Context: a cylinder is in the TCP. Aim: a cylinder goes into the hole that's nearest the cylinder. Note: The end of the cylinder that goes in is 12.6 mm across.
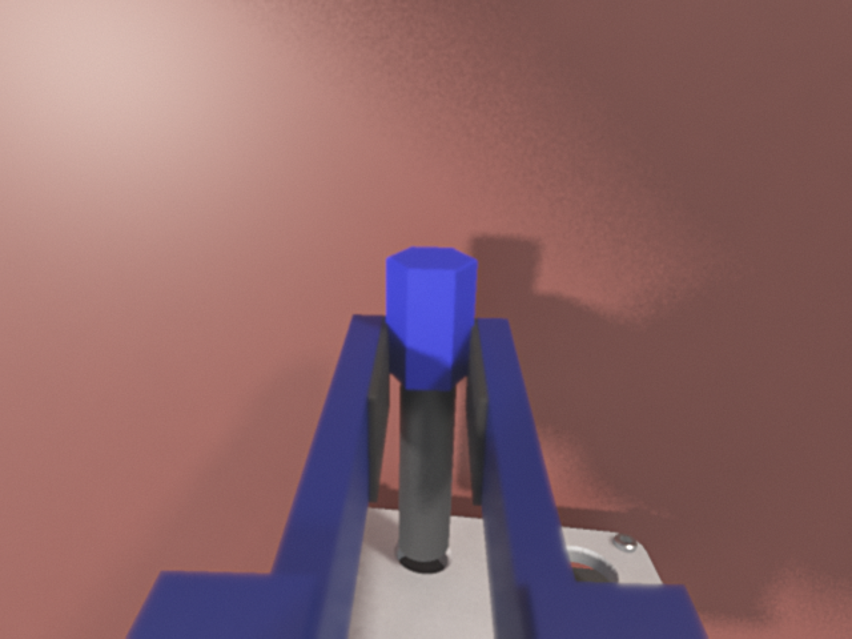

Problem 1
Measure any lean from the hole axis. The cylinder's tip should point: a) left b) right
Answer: a

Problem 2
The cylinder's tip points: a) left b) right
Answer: b

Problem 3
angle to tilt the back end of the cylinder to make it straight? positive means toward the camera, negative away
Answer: -5°

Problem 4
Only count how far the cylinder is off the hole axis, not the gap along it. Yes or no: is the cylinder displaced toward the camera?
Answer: Yes

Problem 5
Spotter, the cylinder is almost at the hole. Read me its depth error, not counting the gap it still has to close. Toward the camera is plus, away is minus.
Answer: +2.8 mm
